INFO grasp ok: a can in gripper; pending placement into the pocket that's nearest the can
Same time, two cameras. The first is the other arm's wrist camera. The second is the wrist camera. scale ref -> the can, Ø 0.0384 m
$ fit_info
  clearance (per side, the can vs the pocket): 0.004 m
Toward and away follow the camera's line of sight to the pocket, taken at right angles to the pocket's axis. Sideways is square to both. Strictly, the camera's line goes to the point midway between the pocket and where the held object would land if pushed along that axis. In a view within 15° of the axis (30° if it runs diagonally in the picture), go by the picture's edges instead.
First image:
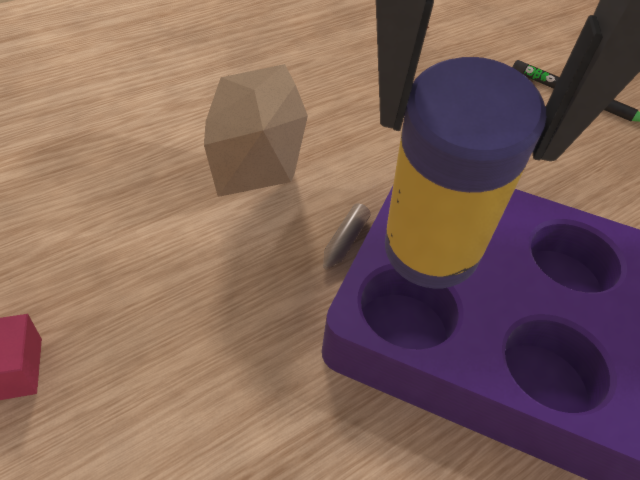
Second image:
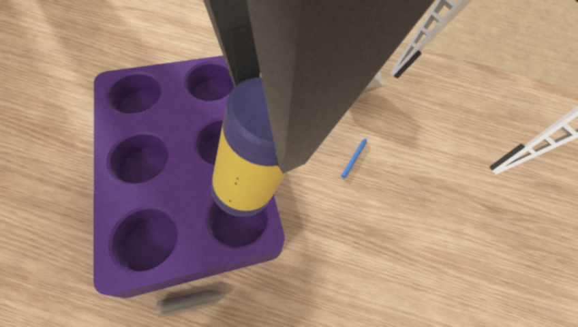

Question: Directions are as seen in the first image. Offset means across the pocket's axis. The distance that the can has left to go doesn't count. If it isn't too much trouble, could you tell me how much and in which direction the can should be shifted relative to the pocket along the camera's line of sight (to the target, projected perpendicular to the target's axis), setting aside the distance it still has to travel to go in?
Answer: 6.0 mm away from the camera
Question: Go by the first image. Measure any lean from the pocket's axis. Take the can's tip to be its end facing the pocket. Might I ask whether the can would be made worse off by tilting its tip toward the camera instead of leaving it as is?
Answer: No
